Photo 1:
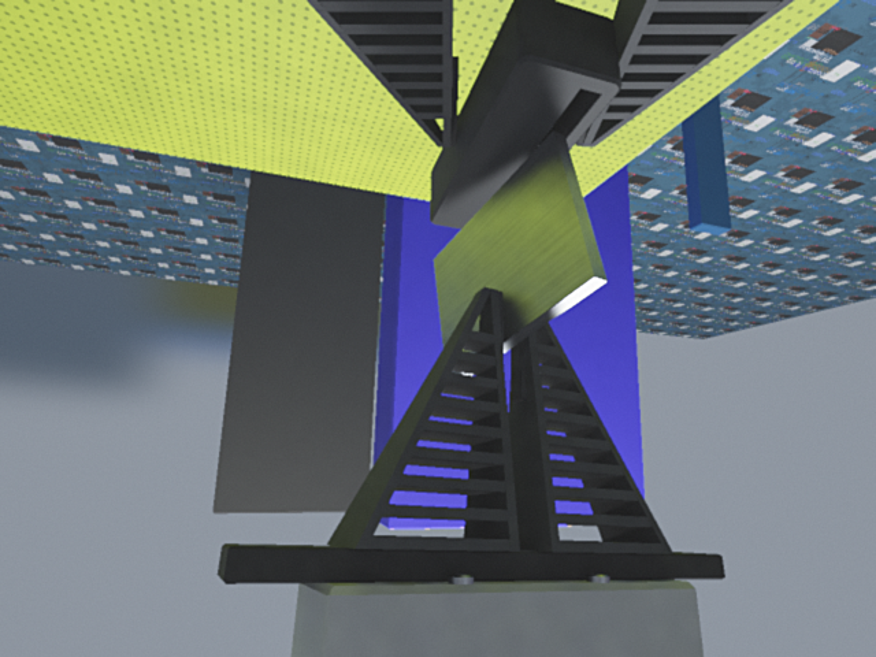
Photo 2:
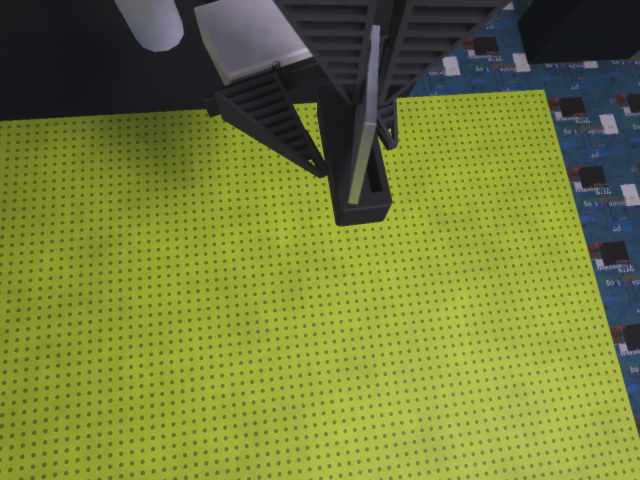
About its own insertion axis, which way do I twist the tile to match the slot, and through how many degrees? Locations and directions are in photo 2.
Counterclockwise, through 15 degrees.
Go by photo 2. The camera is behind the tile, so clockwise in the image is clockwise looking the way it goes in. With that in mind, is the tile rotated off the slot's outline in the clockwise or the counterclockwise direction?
It's rotated off in the clockwise direction.
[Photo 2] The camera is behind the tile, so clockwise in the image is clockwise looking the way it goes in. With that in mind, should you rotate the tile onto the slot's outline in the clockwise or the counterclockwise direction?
Rotate it in the counterclockwise direction.
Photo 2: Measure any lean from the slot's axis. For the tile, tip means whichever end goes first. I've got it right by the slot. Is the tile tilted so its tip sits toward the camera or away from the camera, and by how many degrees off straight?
Tip toward the camera, 11°
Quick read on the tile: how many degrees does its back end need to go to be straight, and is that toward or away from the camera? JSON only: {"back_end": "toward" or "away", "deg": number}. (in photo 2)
{"back_end": "toward", "deg": 11}
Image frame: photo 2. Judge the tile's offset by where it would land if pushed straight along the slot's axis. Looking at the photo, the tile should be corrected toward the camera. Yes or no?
No
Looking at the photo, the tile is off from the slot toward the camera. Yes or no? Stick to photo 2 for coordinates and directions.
Yes
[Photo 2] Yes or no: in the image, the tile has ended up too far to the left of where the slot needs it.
Yes
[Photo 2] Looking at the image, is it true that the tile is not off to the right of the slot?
Yes
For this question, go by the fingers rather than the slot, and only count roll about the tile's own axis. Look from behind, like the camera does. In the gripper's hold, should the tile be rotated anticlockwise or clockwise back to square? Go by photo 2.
It should be rotated anticlockwise by 6 degrees.
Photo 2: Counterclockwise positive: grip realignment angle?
+6°
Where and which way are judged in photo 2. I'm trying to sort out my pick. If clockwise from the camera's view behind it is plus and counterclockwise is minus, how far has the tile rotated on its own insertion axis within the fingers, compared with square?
6°
